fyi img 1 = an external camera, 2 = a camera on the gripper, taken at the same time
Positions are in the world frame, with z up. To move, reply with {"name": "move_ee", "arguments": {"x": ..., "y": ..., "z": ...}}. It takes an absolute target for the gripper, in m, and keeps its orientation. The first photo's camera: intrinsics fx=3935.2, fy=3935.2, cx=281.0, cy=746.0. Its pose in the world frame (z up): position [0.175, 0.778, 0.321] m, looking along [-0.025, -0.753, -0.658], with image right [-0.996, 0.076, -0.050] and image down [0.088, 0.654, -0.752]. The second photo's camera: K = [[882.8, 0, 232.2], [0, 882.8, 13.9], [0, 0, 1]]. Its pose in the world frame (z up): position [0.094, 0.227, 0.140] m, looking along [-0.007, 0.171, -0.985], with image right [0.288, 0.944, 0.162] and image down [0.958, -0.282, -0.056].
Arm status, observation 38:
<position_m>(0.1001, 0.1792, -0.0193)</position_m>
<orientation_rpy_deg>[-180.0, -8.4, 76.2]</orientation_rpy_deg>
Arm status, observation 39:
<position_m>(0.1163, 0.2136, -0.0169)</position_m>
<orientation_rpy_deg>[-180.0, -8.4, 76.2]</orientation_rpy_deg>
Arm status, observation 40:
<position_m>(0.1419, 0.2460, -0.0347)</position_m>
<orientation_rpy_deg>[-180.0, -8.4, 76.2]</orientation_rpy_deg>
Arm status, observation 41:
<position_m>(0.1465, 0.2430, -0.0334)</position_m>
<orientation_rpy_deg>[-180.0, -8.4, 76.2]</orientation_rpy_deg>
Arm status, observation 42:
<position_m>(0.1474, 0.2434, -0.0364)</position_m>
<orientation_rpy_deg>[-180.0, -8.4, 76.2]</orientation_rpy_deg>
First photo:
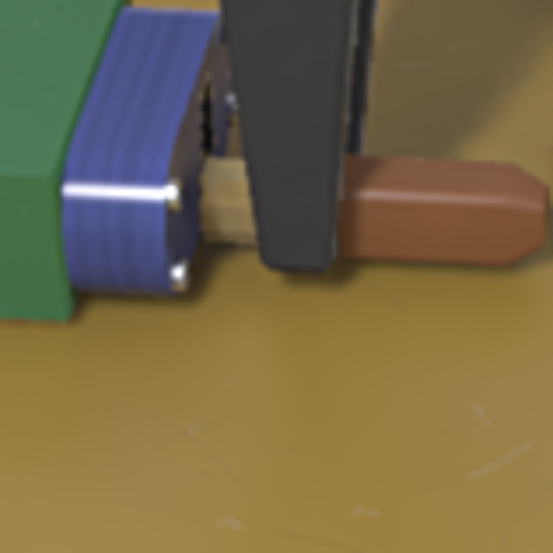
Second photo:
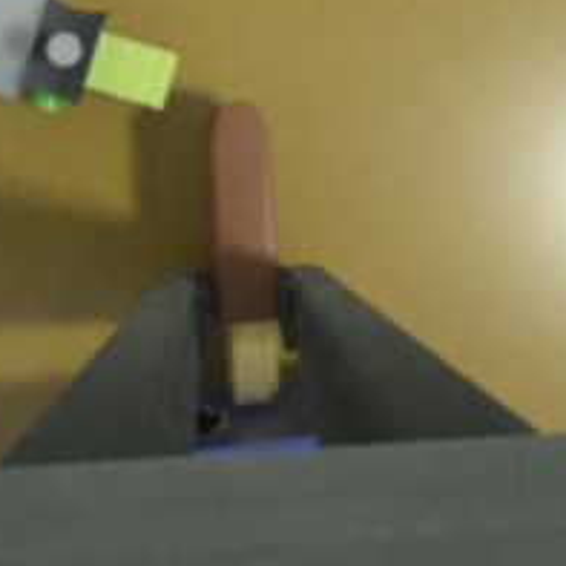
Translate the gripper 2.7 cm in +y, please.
{"name": "move_ee", "arguments": {"x": 0.1474, "y": 0.2704, "z": -0.0364}}
